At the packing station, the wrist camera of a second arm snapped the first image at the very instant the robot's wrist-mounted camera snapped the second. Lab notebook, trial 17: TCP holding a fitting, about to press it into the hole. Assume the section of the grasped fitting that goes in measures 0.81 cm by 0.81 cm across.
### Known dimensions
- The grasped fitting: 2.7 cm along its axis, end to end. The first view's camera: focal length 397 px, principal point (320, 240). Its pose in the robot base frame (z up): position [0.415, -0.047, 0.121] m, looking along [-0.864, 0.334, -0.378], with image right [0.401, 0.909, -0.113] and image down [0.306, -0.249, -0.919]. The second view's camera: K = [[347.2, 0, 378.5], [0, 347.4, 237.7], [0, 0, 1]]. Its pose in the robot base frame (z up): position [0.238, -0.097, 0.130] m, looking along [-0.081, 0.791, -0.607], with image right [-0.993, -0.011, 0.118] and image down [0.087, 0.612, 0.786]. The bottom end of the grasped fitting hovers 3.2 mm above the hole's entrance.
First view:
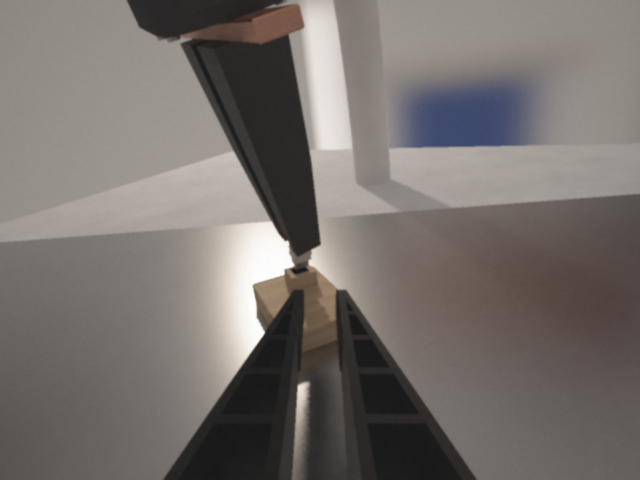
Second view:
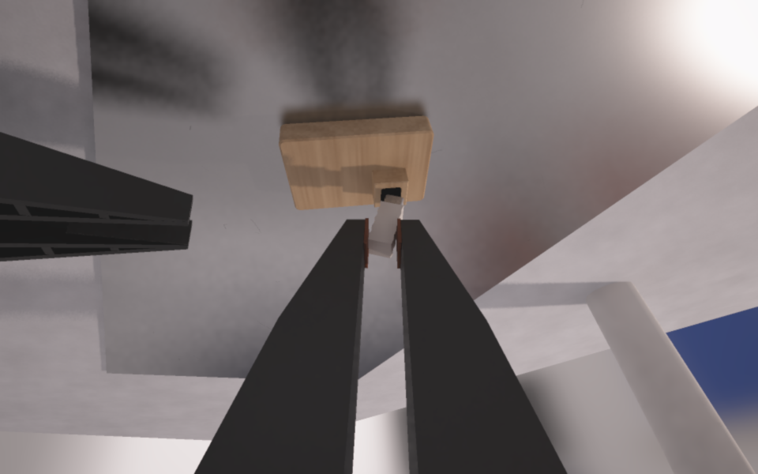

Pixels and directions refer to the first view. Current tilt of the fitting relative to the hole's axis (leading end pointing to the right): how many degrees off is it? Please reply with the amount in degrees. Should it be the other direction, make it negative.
-6
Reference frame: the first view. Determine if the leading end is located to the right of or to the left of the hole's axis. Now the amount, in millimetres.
Right, 0.8 mm
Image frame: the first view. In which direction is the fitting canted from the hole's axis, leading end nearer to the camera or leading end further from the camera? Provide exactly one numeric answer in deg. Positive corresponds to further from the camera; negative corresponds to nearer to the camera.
21
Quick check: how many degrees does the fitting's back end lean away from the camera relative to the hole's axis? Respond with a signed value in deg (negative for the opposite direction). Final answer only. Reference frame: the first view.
-21
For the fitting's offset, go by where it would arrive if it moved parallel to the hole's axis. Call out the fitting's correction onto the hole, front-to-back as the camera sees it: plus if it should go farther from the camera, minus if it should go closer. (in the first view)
-1.6 mm
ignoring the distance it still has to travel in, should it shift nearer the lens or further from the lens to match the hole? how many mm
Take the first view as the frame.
nearer the lens, 1.6 mm
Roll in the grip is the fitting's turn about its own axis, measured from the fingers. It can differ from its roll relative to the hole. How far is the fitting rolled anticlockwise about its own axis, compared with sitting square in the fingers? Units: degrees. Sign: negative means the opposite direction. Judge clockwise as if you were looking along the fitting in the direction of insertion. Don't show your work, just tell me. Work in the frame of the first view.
-1
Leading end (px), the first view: (299, 263)
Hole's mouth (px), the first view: (299, 269)
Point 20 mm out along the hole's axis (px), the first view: (294, 237)
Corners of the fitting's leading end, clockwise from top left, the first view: (291, 260), (303, 257), (308, 265), (296, 269)
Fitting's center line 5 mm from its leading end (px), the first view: (299, 257)
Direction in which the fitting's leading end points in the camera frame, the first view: [-0.04, 0.74, 0.67]
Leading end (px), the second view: (394, 202)
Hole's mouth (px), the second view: (390, 195)
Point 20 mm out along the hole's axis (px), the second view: (397, 229)
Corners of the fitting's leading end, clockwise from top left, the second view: (386, 194), (403, 197), (402, 209), (386, 206)
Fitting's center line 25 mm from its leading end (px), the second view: (380, 245)
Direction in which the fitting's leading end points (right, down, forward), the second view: [0.25, -0.76, 0.60]
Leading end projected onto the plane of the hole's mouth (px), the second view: (393, 196)
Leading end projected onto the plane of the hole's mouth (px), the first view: (300, 268)
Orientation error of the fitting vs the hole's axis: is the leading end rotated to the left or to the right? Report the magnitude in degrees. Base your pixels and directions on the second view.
Right, 21 degrees
